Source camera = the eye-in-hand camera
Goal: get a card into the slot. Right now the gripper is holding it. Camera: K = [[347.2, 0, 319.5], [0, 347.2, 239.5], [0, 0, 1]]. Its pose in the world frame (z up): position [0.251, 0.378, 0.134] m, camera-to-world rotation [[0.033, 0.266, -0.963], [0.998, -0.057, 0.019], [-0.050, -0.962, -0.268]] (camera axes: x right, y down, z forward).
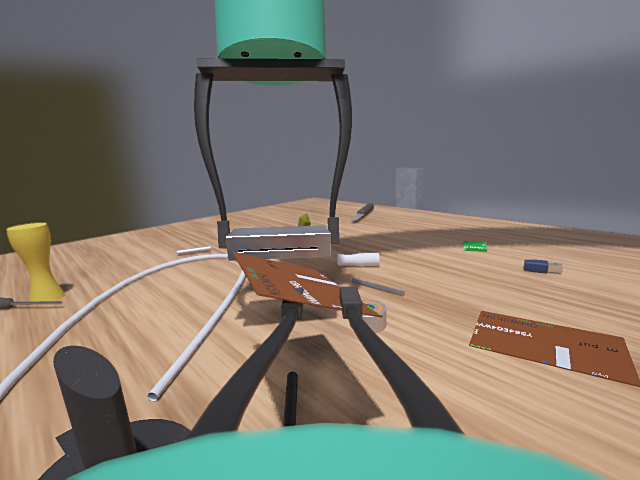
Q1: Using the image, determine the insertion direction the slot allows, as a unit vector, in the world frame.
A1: [-0.99, -0.06, -0.09]
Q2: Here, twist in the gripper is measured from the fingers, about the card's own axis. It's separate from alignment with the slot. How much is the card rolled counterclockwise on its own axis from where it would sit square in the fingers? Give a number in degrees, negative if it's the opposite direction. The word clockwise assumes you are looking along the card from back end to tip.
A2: -18
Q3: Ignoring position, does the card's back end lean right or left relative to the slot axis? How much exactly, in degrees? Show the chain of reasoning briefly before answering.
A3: Tip at (276, 262)
50 mm back along its center line: (298, 282)
If it were straight, that would be at (272, 287)
The difference has a component of 26.0 px right
At about 2.09 px/mm, that's 26.0 / 2.09 = 12.4 mm
Its back end leans asin(12.4 / 50) = 14° that way, so its tip points left
Final answer: 14 degrees right
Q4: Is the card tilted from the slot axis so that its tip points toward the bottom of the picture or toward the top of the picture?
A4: down
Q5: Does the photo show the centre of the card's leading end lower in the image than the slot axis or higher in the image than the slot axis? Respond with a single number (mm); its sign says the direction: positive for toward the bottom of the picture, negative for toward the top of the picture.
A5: 2.7
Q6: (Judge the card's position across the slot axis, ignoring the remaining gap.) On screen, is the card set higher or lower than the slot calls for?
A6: lower
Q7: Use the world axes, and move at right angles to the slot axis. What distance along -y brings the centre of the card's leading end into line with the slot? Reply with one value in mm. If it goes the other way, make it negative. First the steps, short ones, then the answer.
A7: Move right ≈ 0.6 mm, along [-0.06, 1.00, -0.06]
Move toward the bottom of the picture ≈ -2.7 mm, along [0.09, -0.05, -0.99]
y: 0.6 × 1.0 + -2.7 × -0.05 = 0.7 mm
Final answer: -0.7
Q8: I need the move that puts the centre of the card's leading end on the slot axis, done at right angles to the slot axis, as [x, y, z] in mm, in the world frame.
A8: [-0.3, 0.8, 2.6]
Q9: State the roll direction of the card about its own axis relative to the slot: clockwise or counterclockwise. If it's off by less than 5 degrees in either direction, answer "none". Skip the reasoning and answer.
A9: clockwise
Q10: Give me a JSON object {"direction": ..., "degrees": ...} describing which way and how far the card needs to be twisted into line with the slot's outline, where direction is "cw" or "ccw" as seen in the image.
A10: {"direction": "ccw", "degrees": 18}
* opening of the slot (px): (278, 249)
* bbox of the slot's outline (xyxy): [239, 247, 315, 251]
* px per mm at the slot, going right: 1.5
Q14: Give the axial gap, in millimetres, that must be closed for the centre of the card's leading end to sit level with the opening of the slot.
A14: Unclear when looking along the axis: roughly 18 to 44 mm. A side view would help.
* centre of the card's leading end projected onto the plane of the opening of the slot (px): (277, 253)
